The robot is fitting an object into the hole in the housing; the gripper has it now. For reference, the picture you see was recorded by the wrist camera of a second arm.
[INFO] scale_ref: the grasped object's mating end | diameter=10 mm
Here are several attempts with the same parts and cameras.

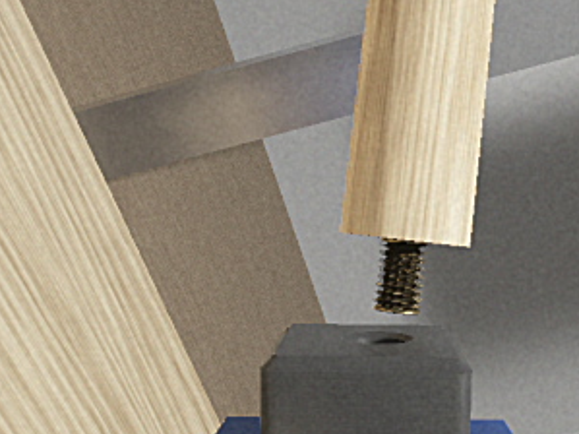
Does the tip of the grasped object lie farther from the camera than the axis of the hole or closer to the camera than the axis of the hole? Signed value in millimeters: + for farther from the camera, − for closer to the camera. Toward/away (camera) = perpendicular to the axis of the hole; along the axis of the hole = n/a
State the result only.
12
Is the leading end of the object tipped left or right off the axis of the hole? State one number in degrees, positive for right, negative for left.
-5
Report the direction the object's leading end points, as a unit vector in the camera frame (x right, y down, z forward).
[-0.11, 0.99, 0.05]
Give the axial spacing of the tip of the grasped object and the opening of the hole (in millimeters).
3 mm

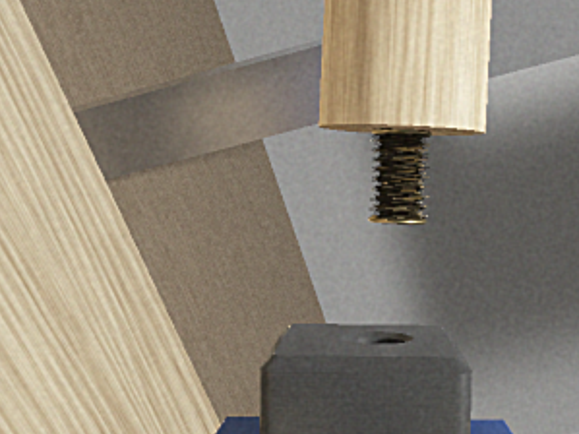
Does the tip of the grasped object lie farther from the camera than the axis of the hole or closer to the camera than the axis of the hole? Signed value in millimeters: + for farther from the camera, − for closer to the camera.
-18
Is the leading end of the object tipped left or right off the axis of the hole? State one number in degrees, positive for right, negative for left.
-2
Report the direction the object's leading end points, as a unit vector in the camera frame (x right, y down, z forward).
[-0.04, 0.99, 0.13]
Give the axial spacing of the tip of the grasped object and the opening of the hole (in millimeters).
22 mm

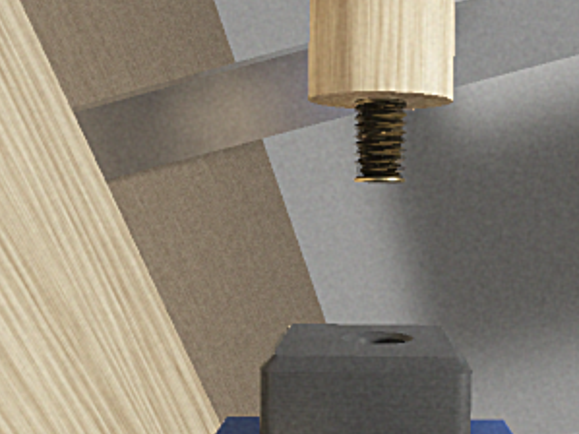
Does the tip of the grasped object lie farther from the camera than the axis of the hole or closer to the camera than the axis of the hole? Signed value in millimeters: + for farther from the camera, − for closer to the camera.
0
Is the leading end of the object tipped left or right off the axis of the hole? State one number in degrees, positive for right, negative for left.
0
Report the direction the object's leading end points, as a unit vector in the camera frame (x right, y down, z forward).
[-0.01, 1.00, 0.10]
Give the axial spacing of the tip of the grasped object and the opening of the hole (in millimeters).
29 mm

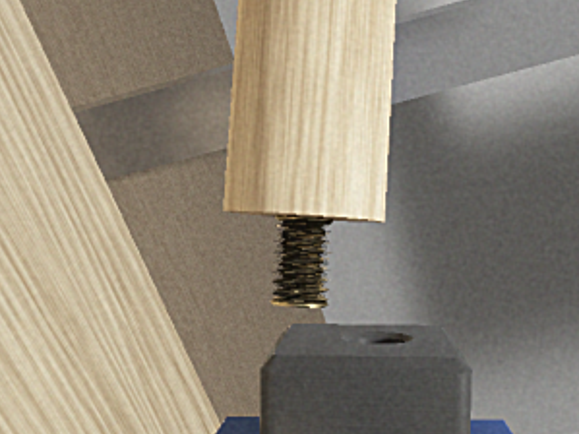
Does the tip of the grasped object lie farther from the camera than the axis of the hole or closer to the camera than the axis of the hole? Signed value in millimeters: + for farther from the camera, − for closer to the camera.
-16
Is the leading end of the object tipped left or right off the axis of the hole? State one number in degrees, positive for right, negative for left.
-3
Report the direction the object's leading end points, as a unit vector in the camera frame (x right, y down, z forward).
[-0.06, 1.00, 0.04]
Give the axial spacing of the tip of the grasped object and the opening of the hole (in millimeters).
8 mm
